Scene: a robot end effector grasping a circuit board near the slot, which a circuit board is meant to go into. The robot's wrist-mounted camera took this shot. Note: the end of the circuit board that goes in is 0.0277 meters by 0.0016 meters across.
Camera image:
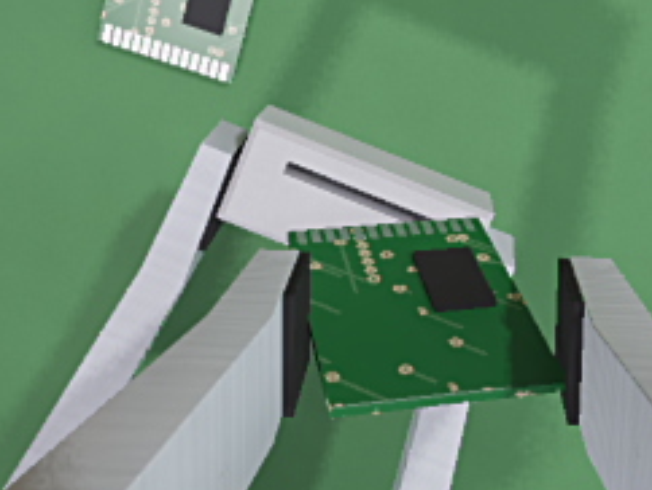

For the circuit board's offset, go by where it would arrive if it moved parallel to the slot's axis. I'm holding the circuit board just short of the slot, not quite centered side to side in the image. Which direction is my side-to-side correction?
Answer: Leftward.
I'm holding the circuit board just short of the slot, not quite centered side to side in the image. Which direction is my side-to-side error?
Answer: Rightward.
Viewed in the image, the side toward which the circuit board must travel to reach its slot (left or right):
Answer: Left
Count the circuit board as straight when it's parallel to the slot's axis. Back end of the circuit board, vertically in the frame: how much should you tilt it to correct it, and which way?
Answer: 16°, up
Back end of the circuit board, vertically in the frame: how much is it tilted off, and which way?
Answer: 16°, down
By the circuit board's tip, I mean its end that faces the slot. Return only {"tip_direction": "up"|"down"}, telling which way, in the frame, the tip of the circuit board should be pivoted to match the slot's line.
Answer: {"tip_direction": "down"}
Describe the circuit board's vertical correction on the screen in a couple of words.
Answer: Move it up
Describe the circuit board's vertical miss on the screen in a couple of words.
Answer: Too far down
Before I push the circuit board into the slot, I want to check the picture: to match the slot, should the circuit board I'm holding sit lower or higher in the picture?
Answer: higher
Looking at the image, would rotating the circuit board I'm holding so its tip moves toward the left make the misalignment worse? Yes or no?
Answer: Yes
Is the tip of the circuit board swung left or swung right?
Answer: It's swung left.
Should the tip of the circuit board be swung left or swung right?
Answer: It should be swung right.
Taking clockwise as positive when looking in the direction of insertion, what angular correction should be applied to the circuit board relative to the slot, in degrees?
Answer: 22°
